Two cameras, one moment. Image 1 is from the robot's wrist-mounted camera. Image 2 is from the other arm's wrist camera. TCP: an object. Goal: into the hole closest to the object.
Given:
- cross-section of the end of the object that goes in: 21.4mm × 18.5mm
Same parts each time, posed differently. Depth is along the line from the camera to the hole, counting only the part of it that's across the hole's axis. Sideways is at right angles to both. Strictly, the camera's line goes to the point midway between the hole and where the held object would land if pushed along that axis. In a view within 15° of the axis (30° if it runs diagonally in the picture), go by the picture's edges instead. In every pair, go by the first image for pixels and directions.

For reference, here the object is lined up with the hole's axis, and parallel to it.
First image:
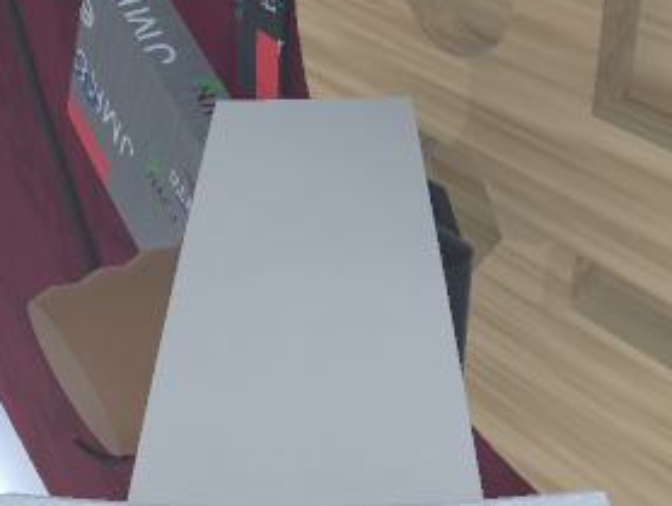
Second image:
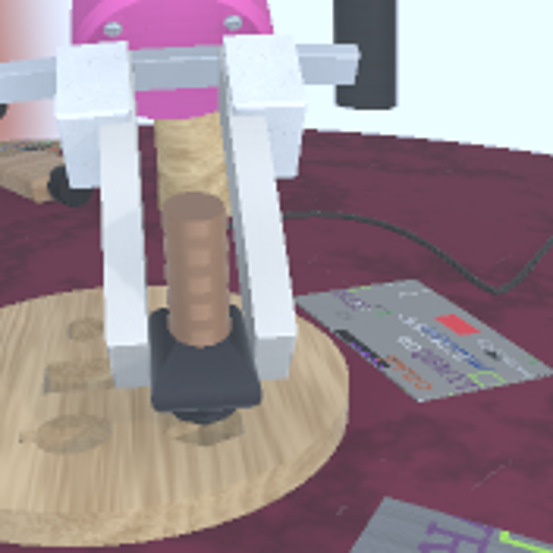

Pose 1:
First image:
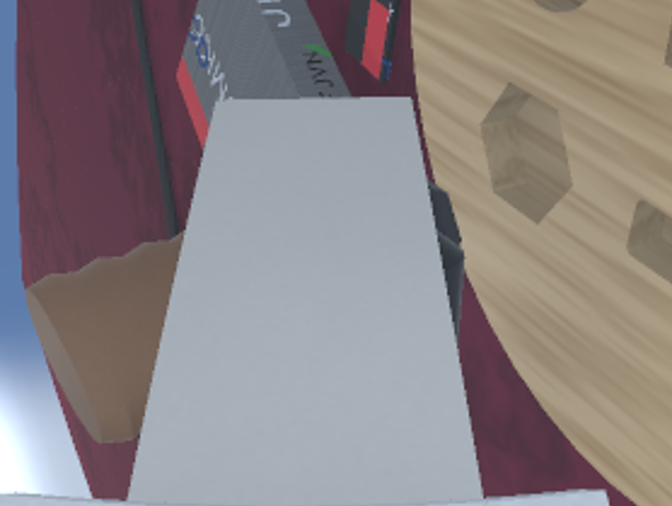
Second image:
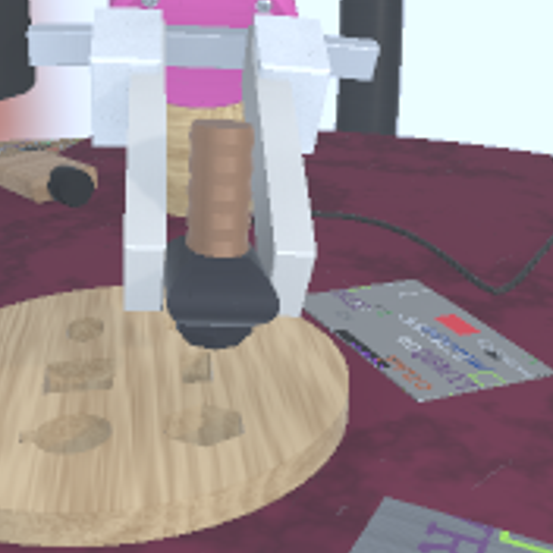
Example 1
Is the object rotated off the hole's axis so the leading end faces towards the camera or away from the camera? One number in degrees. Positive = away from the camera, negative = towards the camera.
1

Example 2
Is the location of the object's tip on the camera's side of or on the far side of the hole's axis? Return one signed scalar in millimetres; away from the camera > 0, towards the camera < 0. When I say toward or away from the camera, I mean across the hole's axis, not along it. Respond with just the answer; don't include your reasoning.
-2

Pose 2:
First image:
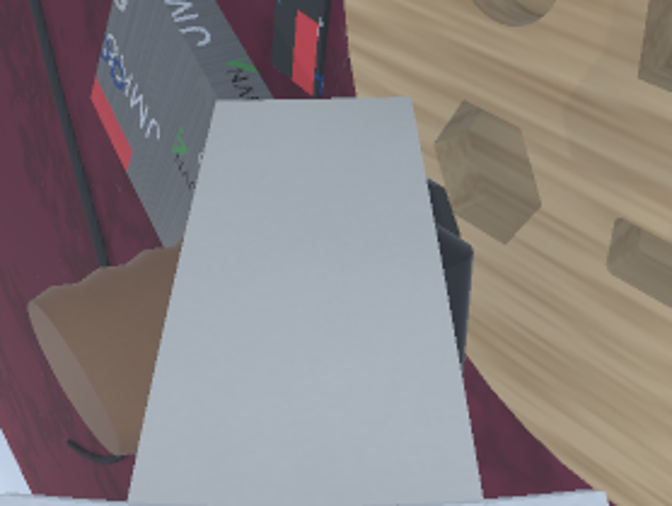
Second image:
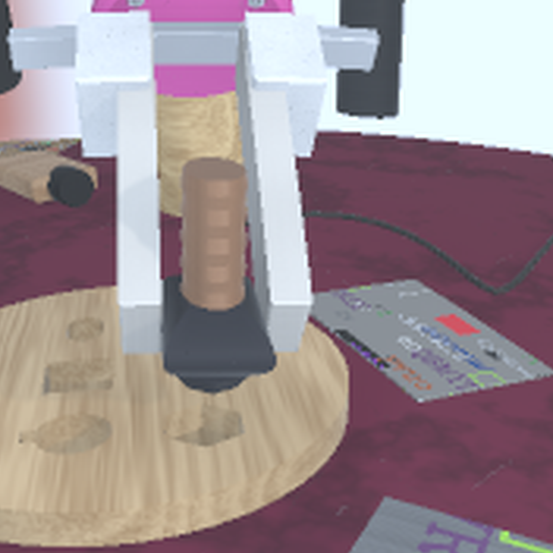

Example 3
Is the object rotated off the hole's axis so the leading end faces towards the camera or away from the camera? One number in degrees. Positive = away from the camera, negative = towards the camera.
-1

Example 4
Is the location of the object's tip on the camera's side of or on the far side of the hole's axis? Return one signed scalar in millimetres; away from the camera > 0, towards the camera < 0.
1

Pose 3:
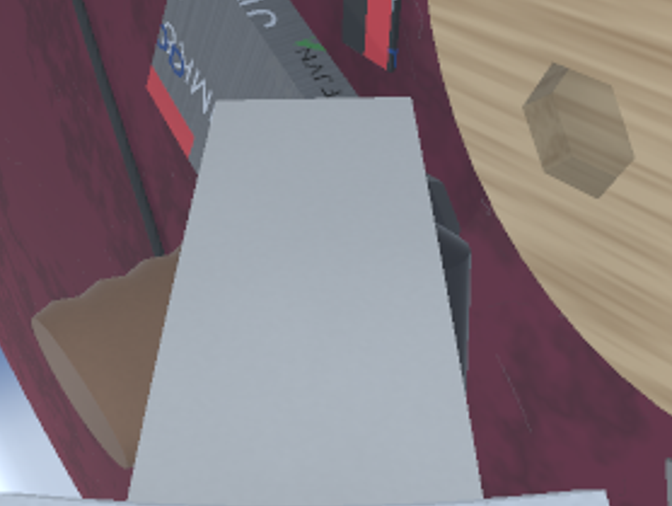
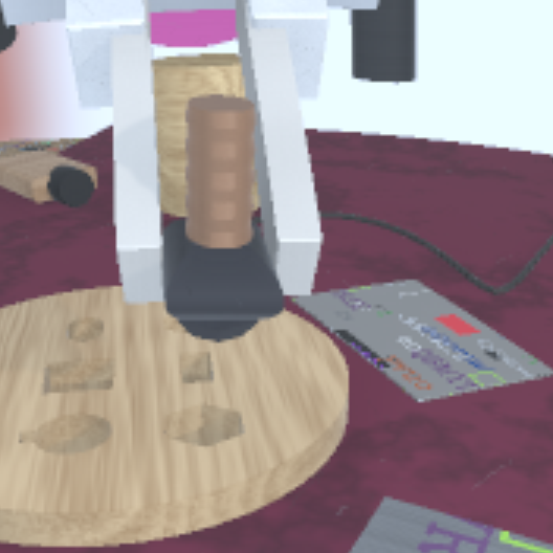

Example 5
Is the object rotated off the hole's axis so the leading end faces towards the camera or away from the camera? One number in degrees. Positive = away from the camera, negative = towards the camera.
-2

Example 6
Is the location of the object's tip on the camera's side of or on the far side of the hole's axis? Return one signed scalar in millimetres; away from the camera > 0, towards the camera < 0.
6

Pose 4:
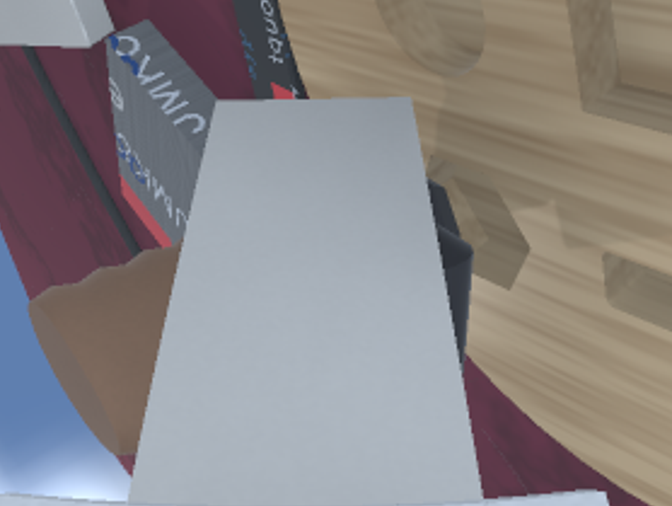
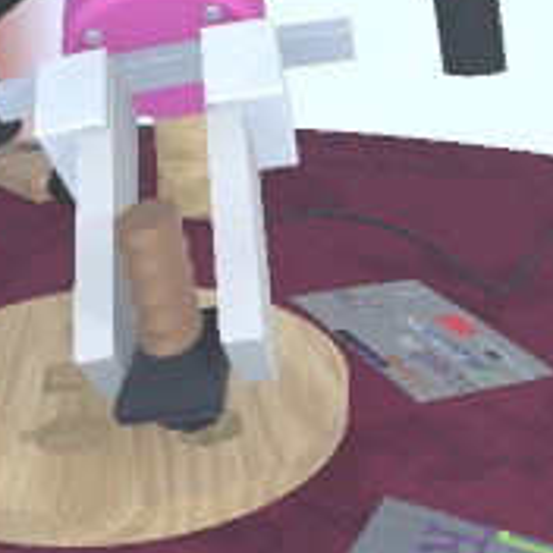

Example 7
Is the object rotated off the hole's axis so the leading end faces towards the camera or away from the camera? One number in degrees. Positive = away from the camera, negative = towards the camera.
6

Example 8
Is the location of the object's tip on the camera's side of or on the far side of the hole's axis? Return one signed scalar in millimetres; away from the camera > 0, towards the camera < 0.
1
